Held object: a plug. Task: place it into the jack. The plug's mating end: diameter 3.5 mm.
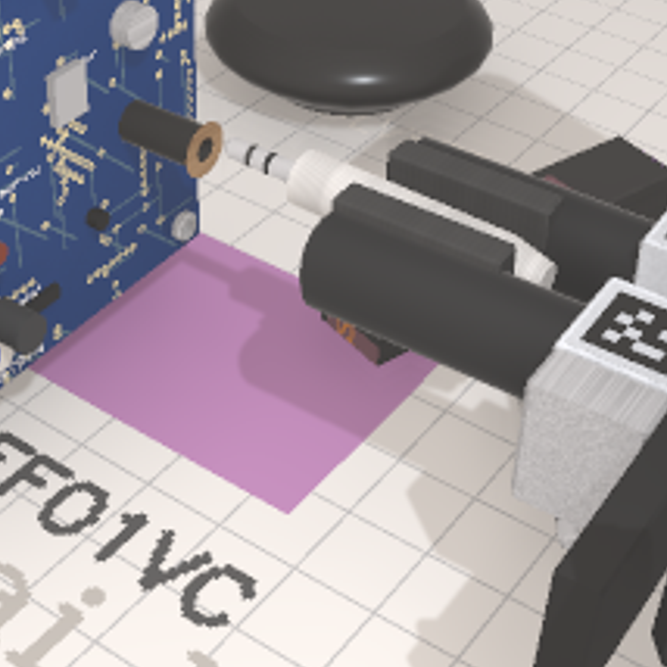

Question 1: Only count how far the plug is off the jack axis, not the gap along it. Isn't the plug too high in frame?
Yes
